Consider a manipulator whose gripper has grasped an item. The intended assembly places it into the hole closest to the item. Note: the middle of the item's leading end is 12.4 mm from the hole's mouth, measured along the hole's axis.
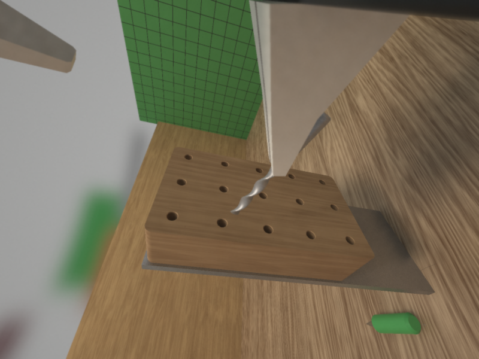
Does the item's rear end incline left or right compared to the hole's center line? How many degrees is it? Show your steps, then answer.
Leading end at (234, 212)
50 mm back along its center line: (299, 143)
If it were straight, that would be at (265, 130)
The difference has a component of 37.8 px right
At about 2.58 px/mm, that's 37.8 / 2.58 = 14.7 mm
Its rear end leans asin(14.7 / 50) = 17° that way, so its leading end points left
Answer: 17 degrees right

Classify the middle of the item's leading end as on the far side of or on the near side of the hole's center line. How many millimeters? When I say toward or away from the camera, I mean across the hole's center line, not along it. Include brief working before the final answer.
Leading end at (234, 212), hole at (222, 222)
Gap along the axis ≈ 12.4 mm
Pushed straight in, it lands at (229, 226)
Its miss has a component of 0.7 px to the near side
Scale that way ≈ 1.4 px/mm
Offset = 0.7 / 1.4 = 0.5 mm
Answer: 0.5 mm to the near side

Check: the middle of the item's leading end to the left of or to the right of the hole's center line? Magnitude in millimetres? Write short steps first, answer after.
Leading end at (234, 212), hole at (222, 222)
Gap along the axis ≈ 12.4 mm
Pushed straight in, it lands at (229, 226)
Its miss has a component of 8.0 px right
Scale that way ≈ 1.73 px/mm
Offset = 8.0 / 1.73 = 4.6 mm
Answer: 4.6 mm right
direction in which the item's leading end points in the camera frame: [-0.52, 0.63, 0.57]
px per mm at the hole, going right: 1.7
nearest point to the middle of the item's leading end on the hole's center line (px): (226, 209)
